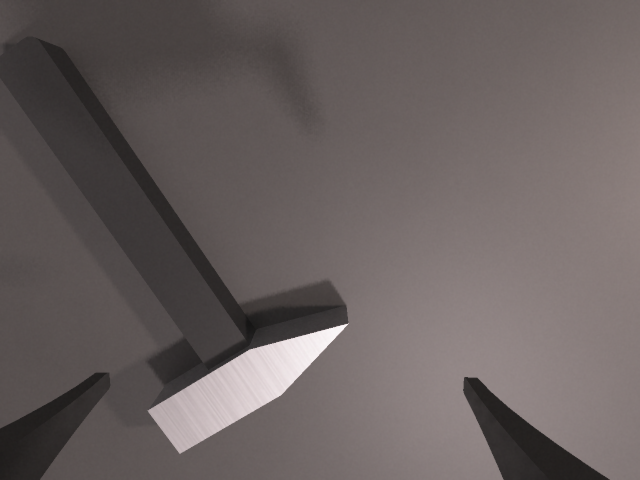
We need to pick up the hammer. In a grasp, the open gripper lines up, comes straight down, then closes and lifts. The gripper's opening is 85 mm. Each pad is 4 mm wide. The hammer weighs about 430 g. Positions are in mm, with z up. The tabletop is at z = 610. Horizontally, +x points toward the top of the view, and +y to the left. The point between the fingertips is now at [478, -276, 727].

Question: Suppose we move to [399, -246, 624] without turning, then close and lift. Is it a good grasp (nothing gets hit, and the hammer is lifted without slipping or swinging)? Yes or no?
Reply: No

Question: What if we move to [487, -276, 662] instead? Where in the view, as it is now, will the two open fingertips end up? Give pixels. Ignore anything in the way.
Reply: [186, 274] and [416, 276]

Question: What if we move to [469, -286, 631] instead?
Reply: [232, 295] and [425, 297]
